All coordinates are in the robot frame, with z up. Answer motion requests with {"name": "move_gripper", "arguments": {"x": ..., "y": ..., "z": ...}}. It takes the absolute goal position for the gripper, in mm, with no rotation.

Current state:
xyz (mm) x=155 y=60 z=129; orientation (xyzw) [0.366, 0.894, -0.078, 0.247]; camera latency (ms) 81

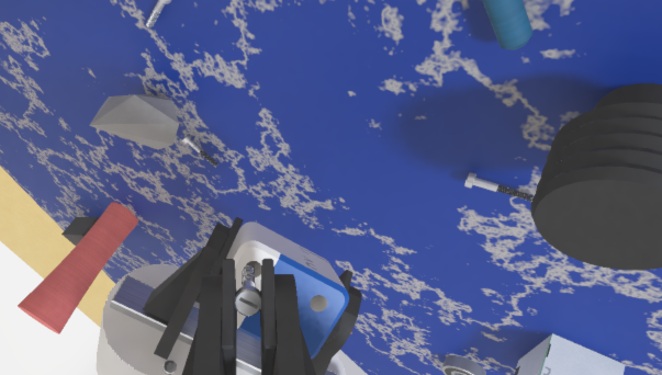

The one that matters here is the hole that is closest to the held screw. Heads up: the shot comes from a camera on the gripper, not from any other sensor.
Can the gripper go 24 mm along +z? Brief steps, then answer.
Now at x=155 y=60 z=129
Move by x=0 y=0 z=24
x: 155 + 0 = 155
y: 60 + 0 = 60
z: 129 + 24 = 153
Answer: {"name": "move_gripper", "arguments": {"x": 155, "y": 60, "z": 153}}
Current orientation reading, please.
[0.366, 0.894, -0.078, 0.247]
